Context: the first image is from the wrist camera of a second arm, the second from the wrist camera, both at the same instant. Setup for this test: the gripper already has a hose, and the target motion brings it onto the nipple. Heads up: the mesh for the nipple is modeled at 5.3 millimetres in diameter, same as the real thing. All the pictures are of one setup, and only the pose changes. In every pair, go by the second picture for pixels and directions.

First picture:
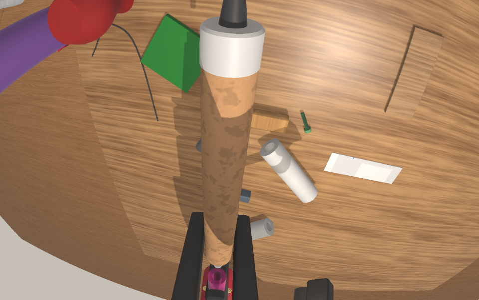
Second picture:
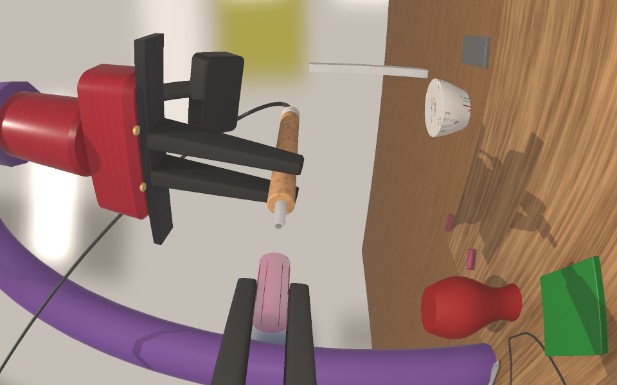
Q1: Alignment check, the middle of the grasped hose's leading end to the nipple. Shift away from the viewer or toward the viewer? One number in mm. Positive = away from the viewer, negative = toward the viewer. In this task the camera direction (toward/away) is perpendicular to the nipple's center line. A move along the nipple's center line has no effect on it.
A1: -0.2

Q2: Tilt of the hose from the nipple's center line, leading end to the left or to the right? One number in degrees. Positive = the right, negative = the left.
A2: 0

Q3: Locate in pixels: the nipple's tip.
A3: x=278, y=226

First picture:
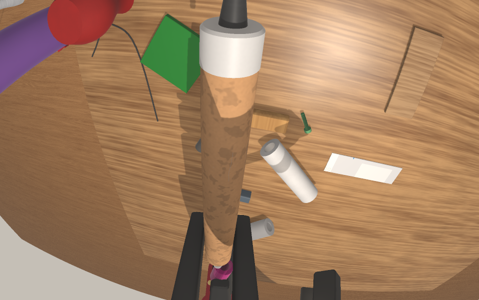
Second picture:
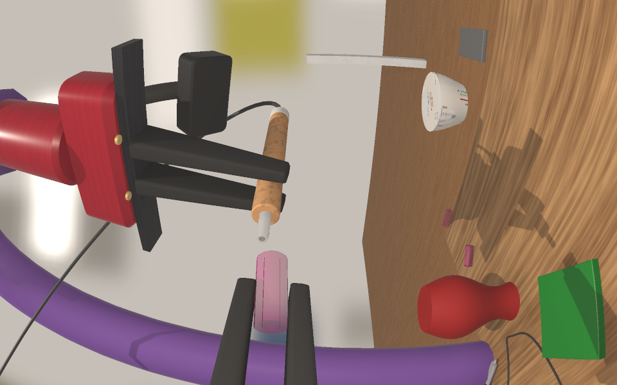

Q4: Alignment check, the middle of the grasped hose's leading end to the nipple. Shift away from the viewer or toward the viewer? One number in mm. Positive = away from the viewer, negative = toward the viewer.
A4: +3.9

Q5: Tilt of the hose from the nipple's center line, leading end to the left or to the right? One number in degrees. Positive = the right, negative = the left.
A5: -3

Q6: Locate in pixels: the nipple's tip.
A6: x=262, y=239

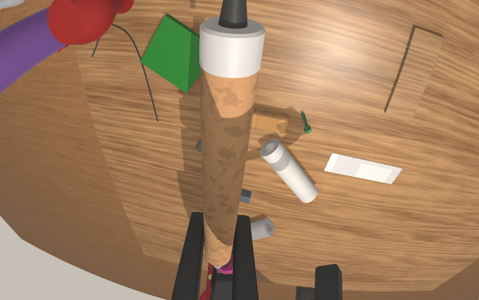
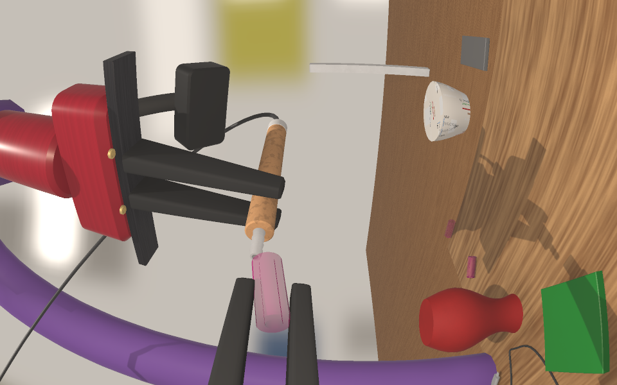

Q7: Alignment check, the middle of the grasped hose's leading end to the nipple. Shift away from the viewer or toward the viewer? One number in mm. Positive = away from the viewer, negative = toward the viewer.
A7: +5.1

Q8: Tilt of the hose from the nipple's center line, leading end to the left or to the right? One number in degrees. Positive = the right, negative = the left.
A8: -10

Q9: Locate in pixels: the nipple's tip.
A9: x=255, y=256
